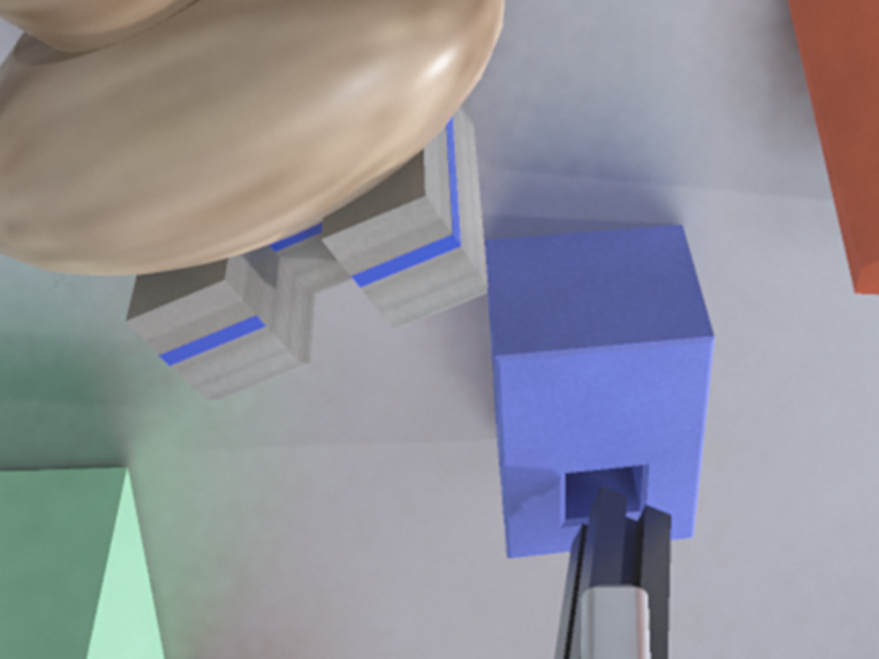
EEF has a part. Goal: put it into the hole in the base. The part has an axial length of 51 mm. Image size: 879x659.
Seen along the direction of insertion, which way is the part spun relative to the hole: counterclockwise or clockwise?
It's spun clockwise.

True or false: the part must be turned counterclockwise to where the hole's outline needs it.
True

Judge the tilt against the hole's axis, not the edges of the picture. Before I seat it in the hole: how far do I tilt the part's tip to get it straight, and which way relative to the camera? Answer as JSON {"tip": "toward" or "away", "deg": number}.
{"tip": "toward", "deg": 21}

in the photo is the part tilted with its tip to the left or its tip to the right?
right

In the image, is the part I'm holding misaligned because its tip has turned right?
Yes

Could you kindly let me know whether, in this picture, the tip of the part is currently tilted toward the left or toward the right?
The tip is tilted toward the right.

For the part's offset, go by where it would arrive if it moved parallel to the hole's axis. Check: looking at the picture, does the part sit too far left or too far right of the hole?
Too far right
